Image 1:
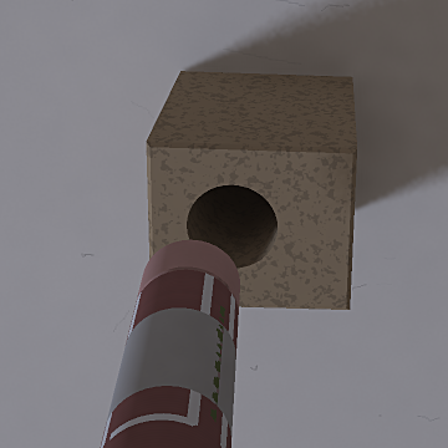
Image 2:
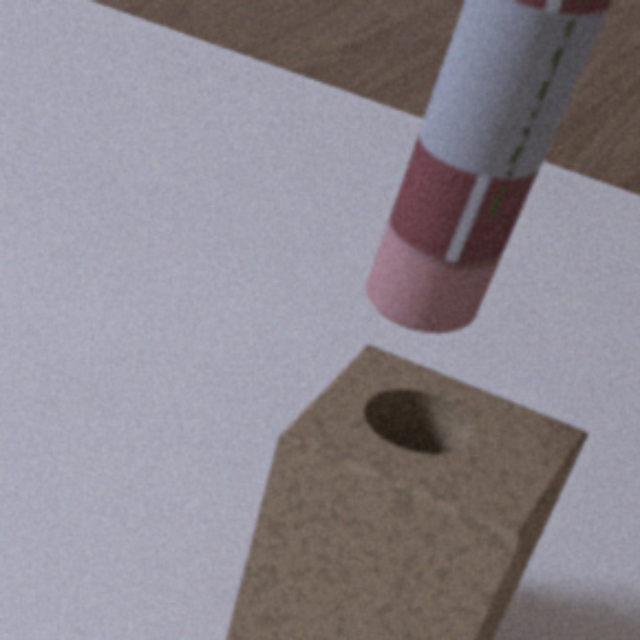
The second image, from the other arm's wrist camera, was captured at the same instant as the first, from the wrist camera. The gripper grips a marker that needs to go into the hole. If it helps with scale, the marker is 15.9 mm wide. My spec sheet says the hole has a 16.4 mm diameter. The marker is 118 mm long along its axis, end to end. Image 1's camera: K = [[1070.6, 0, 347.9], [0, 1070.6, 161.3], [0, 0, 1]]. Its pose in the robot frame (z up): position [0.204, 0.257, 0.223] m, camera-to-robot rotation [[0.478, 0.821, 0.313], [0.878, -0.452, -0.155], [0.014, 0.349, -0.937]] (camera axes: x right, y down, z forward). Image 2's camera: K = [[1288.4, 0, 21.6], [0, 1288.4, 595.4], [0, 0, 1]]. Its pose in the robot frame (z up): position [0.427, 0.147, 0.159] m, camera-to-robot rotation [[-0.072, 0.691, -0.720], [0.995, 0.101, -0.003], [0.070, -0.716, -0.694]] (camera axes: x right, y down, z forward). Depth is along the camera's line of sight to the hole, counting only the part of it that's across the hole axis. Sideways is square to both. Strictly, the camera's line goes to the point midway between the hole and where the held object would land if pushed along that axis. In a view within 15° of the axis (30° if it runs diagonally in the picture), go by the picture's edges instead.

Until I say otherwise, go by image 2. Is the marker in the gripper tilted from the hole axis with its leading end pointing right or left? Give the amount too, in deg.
Left, 3.1°

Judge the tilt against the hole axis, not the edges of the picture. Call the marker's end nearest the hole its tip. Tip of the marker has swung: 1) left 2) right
1

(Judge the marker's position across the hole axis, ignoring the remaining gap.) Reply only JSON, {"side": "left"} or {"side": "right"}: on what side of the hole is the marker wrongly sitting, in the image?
{"side": "left"}

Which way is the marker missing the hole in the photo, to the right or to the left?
It's missing it to the left.

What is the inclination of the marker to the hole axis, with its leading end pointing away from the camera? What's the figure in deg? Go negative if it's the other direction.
0.7
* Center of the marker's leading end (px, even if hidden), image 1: (191, 281)
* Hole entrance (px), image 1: (232, 227)
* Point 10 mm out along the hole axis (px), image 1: (227, 250)
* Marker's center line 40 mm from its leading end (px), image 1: (170, 422)
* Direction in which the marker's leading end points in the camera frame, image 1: [-0.07, -0.35, 0.93]
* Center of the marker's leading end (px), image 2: (418, 305)
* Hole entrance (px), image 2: (417, 420)
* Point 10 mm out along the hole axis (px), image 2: (437, 365)
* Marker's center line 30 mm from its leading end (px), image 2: (498, 101)
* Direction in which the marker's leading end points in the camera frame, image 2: [-0.11, 0.69, 0.71]
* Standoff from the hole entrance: 0.0187 m
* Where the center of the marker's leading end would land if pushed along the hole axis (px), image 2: (383, 412)
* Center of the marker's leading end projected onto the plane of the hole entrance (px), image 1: (204, 234)

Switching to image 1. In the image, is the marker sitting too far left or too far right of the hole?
Left

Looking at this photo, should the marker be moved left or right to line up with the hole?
It should be moved right.
